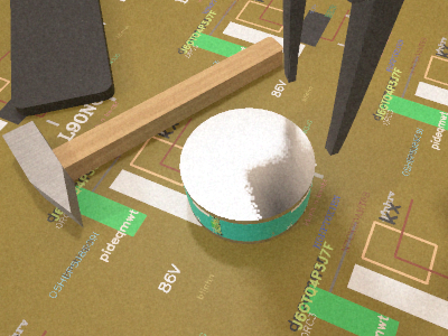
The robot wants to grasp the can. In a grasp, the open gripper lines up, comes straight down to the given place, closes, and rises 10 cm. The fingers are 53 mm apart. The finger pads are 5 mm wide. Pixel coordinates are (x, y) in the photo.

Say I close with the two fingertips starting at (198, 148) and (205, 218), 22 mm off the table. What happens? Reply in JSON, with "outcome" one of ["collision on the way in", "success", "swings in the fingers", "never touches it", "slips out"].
{"outcome": "collision on the way in"}
